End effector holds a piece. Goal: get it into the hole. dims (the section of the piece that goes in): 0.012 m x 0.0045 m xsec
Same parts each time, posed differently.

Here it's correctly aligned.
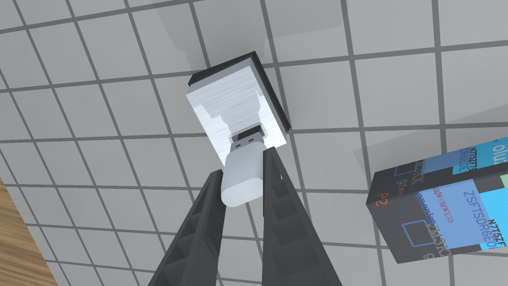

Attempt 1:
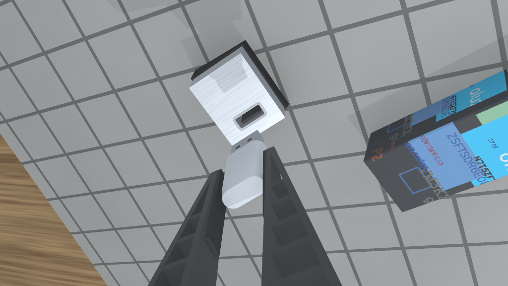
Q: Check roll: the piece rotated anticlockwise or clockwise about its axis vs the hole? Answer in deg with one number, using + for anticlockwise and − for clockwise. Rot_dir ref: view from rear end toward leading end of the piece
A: 0
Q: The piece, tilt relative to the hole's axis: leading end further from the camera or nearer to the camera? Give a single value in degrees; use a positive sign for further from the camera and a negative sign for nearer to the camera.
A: 0
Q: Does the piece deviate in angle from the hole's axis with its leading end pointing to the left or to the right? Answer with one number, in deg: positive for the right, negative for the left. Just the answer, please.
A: 0
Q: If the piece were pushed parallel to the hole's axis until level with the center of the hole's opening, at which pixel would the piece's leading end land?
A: [249, 116]
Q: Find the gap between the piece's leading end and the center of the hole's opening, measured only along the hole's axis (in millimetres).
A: 29.9 mm

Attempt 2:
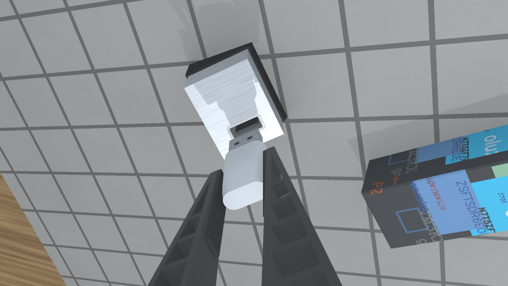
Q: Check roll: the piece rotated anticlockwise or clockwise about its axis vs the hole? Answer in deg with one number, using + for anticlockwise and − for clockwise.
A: 0
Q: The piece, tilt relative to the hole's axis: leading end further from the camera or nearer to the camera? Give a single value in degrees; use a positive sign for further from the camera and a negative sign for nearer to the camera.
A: 0
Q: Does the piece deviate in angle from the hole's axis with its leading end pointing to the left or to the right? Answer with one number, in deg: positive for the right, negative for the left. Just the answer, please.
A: 0
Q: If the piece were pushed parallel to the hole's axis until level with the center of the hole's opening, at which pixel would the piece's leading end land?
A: [246, 128]
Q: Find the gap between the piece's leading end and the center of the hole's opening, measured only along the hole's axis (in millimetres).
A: 10.5 mm

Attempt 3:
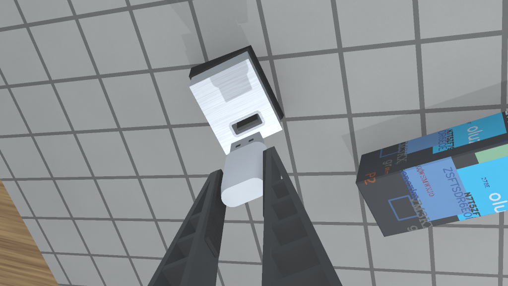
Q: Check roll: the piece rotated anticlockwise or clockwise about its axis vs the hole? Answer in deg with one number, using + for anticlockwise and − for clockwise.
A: 0
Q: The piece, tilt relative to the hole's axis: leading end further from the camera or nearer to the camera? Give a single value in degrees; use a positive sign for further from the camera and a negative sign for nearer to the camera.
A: 1
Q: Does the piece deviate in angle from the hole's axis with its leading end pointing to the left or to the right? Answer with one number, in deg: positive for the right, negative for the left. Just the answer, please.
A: 4
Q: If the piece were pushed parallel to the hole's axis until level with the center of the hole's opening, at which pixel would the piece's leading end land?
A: [245, 121]
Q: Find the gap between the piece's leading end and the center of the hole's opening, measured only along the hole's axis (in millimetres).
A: 23.5 mm

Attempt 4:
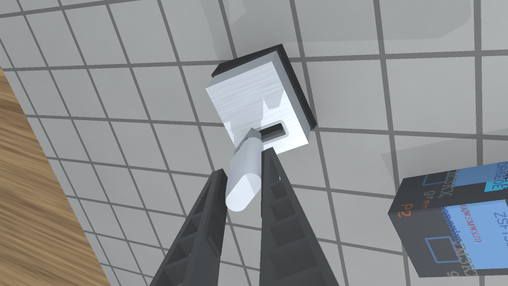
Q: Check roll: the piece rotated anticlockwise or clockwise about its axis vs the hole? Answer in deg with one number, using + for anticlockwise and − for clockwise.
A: 31
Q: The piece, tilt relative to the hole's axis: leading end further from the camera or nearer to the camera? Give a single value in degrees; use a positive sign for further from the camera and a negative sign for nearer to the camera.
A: 6
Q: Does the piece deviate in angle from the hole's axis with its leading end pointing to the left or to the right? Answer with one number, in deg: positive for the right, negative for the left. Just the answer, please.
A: -6
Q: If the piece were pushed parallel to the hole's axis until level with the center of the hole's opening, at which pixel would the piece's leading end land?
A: [248, 141]
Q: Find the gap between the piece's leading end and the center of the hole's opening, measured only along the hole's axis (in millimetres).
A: 1.0 mm

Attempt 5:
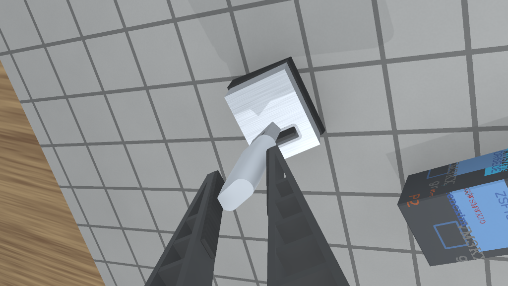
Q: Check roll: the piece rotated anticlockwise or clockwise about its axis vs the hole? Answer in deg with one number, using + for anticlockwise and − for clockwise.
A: 22
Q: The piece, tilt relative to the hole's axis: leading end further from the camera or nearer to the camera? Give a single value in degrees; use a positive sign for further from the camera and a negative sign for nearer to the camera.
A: -10
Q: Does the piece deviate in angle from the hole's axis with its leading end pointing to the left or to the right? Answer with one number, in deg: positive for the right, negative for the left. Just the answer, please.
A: 7
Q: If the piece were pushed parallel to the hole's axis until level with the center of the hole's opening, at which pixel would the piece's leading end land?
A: [270, 122]
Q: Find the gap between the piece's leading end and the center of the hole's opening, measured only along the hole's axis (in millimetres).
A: 16.2 mm

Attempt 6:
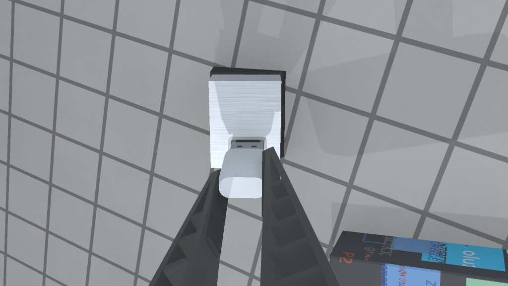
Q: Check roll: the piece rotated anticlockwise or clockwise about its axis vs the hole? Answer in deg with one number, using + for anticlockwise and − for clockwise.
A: 0
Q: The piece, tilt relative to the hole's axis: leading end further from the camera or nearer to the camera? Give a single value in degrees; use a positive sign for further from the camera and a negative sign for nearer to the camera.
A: 0
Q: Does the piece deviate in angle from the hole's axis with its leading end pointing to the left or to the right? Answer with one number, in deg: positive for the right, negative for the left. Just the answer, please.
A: 0
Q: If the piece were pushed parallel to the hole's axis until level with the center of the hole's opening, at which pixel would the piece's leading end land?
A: [247, 146]
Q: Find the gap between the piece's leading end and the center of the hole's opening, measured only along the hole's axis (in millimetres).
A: 1.3 mm
